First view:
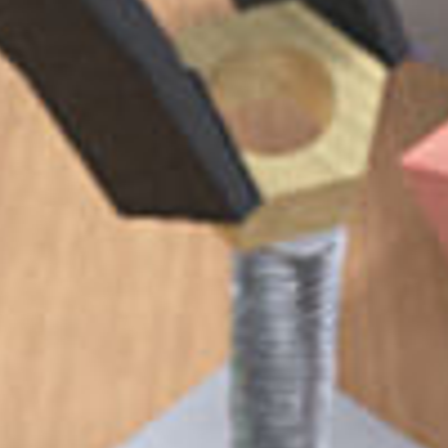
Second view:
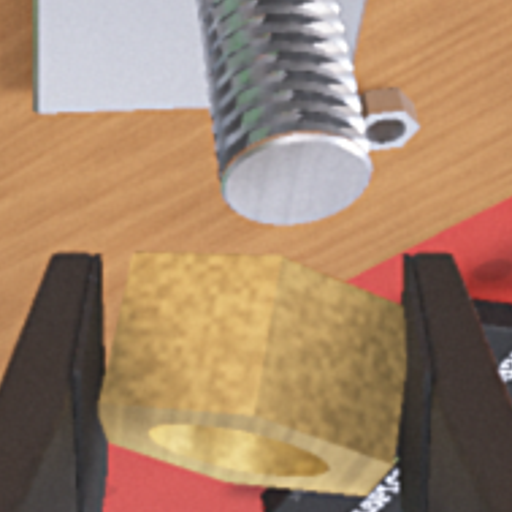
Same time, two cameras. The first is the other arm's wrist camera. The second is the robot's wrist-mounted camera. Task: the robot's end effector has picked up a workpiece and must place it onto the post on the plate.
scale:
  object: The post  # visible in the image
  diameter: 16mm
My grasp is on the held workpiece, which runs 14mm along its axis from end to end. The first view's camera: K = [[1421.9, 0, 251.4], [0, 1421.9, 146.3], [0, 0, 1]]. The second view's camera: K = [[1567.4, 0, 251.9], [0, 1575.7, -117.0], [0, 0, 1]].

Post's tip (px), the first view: [289, 214]
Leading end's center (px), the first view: [265, 153]
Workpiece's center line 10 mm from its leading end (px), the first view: [268, 112]
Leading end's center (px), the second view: [265, 302]
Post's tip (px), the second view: [297, 183]
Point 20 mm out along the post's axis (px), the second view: [327, 368]
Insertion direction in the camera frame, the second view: [-0.12, -0.70, 0.70]
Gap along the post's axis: 13.3 mm
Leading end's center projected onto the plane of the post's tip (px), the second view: [249, 182]
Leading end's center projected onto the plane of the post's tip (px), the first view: [262, 230]

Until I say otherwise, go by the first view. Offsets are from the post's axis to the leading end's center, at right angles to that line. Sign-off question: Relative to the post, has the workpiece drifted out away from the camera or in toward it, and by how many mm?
In toward the camera, 3.4 mm

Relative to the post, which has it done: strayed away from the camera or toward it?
toward

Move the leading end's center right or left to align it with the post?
Right

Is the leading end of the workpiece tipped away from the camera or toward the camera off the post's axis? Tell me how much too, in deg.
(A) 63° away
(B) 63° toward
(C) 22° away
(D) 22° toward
C

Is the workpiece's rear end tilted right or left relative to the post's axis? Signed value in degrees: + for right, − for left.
1
